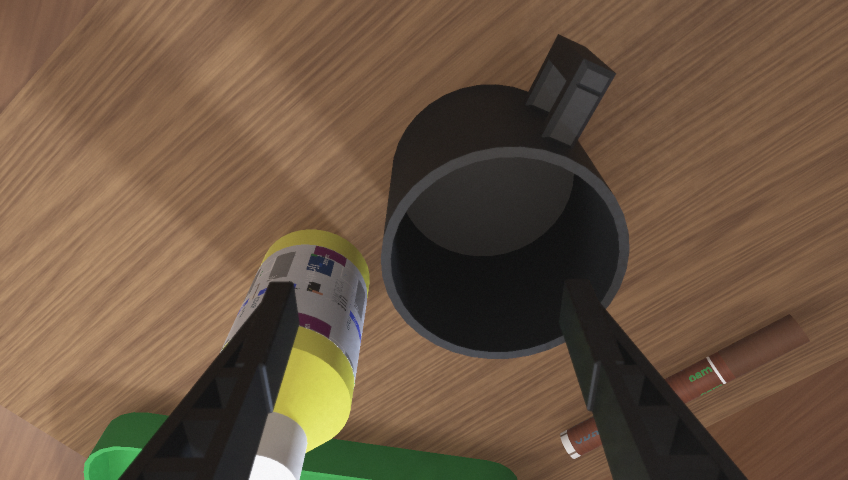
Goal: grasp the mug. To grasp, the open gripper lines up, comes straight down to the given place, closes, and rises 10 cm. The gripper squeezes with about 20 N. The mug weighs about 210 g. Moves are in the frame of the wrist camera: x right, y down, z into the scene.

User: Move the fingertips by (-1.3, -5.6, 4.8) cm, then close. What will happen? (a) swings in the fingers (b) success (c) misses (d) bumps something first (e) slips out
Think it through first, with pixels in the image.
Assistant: Open fingertips: (289, 134) and (493, 132)
Their height above the table: 4.8 cm
Way in: a finger hits the mug at (519, 156).
Answer: d
